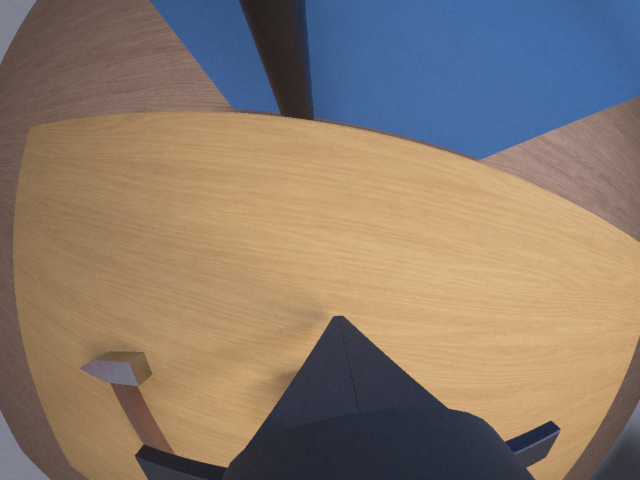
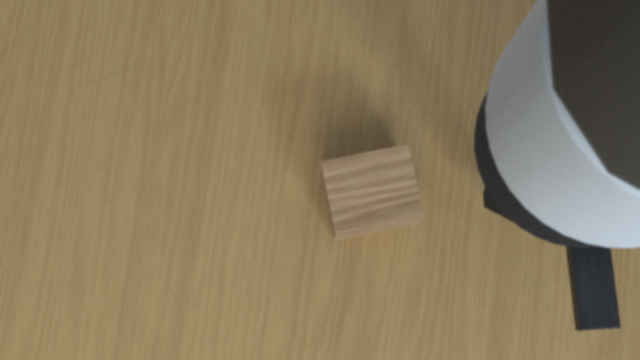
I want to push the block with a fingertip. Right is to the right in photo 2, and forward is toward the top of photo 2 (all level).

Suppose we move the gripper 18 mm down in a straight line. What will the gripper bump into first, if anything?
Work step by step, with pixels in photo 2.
Path of the gripper's tip: [495, 200] to [488, 205]
Height above the table: 11 mm to -7 mm
After 12 mm, a finger hits the table at [501, 208].
Answer: The table
